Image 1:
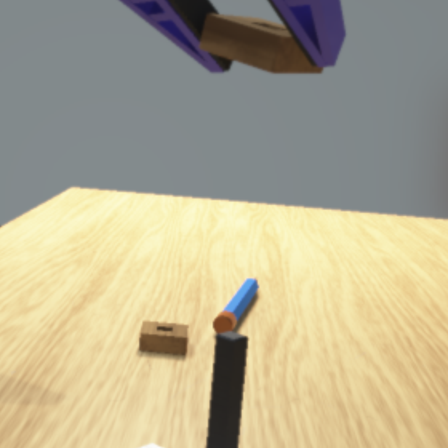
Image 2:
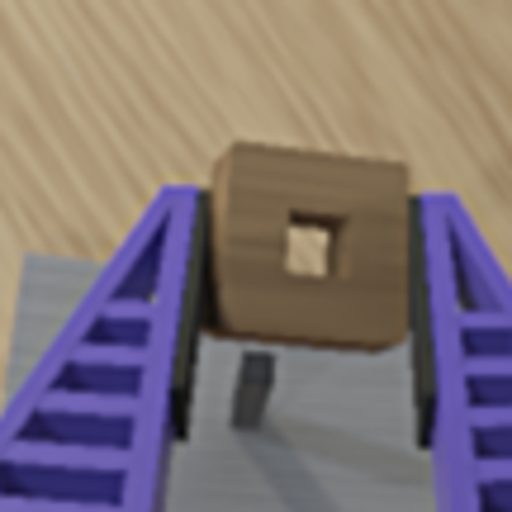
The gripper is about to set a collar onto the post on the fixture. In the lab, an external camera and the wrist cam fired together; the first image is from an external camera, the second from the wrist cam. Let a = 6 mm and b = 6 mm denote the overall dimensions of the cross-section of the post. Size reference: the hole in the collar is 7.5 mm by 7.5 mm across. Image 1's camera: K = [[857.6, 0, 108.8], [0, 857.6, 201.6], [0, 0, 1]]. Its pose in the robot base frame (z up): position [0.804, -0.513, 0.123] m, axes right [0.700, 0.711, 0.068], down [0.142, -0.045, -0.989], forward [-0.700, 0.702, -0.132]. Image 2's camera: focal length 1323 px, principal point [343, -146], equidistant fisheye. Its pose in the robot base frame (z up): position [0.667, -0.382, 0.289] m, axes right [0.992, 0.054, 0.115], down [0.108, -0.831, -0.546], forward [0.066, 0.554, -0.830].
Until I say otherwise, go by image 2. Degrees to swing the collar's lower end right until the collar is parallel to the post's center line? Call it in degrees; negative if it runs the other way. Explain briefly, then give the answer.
Lower end at [296, 257]
10 mm back along its center line: [323, 241]
If it were straight, that would be at [303, 234]
The difference has a component of 19.9 px right
At about 8.62 px/mm, that's 19.9 / 8.62 = 2.3 mm
Its top leans asin(2.3 / 10) = 13° that way, so its lower end points left
Answer: 13

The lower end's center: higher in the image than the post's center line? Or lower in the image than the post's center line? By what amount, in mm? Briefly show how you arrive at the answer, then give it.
Lower end at [296, 257], post at [258, 367]
Gap along the axis ≈ 69.8 mm
Pushed straight on, it lands at [263, 365]
Its miss has a component of 1.8 px toward the top of the picture
Scale that way ≈ 5.6 px/mm
Offset = 1.8 / 5.6 = 0.3 mm
Answer: higher, 0.3 mm

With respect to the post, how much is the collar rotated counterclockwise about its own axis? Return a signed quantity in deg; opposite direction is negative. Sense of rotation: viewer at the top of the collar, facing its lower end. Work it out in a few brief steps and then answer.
Across its lower end, its midline runs from [292, 348] to [300, 170]
Matched to the post, that would run from [289, 348] to [303, 170]
So it's rolled about 2° counterclockwise
Answer: 2

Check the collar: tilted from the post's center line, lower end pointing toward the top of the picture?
yes
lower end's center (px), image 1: [260, 61]
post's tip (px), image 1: [232, 335]
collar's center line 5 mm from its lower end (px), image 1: [265, 41]
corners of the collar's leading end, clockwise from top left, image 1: [196, 48], [250, 50], [323, 73], [272, 73]
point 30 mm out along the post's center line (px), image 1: [242, 220]
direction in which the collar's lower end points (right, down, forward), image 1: [-0.20, 0.93, 0.32]
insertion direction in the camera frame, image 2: [-0.11, 0.55, 0.83]
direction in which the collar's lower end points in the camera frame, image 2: [-0.34, 0.47, 0.82]
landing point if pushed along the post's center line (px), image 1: [235, 335]
